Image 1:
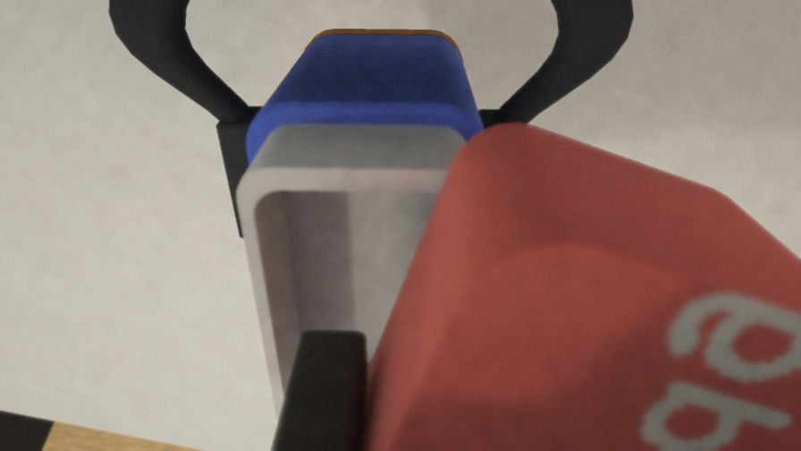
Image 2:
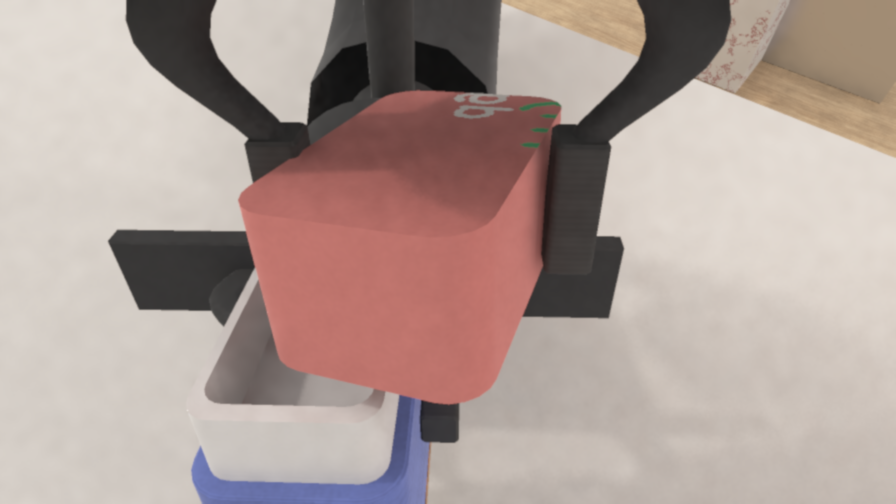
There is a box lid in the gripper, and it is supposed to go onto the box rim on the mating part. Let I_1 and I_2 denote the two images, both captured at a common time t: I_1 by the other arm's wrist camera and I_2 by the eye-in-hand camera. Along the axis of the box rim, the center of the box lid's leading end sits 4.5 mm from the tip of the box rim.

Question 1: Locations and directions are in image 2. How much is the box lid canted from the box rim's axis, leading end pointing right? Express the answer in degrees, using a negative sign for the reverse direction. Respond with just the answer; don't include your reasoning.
2
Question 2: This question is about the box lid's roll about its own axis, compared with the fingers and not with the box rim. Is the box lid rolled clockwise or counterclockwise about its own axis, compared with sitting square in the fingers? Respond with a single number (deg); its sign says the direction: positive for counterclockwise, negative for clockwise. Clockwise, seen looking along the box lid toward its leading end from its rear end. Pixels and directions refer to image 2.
-18
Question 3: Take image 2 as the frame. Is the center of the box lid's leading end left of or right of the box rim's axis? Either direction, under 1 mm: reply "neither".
right
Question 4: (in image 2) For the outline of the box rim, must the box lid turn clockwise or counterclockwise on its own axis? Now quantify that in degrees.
18 degrees counterclockwise
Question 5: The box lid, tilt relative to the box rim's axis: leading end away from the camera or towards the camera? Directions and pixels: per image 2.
towards
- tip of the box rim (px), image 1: (362, 326)
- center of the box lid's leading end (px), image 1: (518, 340)
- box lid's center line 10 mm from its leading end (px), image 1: (530, 401)
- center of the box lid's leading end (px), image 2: (434, 281)
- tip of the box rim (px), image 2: (315, 309)
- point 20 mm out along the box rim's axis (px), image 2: (298, 208)
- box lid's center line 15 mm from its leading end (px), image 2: (428, 201)
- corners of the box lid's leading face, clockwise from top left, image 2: (406, 204), (560, 222), (482, 415), (259, 363)
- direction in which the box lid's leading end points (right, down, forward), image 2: [0.05, 0.86, 0.51]
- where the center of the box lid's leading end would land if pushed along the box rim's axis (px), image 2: (434, 302)
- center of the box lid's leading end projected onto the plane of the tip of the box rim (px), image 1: (512, 316)
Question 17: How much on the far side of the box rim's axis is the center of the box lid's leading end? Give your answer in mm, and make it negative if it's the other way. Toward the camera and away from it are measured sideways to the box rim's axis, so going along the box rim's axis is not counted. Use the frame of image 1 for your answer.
-0.7
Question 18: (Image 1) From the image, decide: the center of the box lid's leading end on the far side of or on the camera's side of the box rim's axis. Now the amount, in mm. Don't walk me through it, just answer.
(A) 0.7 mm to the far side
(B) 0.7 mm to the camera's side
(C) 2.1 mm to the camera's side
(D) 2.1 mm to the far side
B
